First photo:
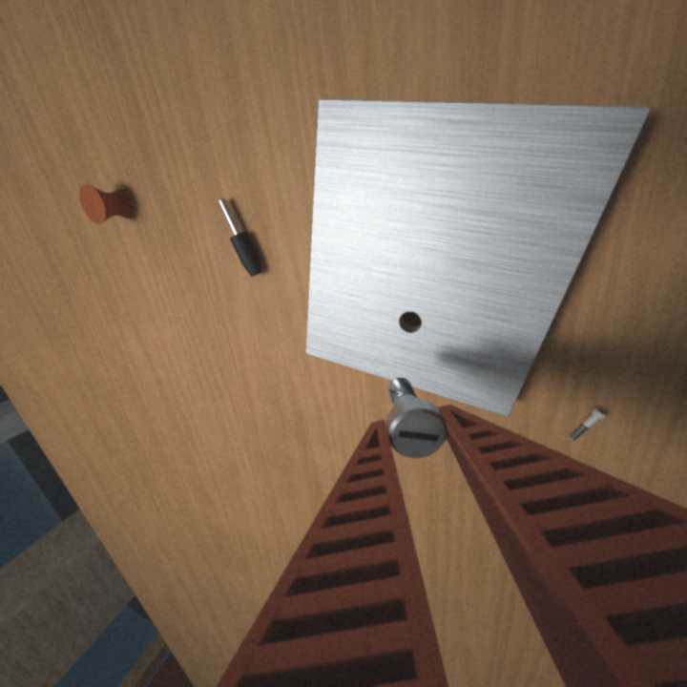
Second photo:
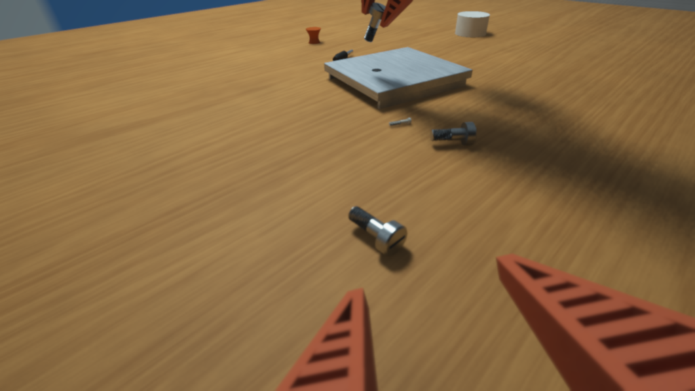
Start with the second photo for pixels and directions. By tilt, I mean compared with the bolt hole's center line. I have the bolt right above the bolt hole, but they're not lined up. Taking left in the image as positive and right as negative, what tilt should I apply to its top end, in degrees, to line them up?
20°
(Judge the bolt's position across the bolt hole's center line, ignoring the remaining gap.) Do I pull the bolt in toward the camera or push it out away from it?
Push it out away from the camera, 11.0 mm.
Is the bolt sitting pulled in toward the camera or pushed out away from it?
Pulled in toward the camera, 11.0 mm.
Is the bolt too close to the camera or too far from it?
Too close
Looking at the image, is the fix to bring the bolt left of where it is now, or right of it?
The fix is to bring it right.
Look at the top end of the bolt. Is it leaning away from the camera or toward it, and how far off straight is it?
Toward the camera, 14 degrees
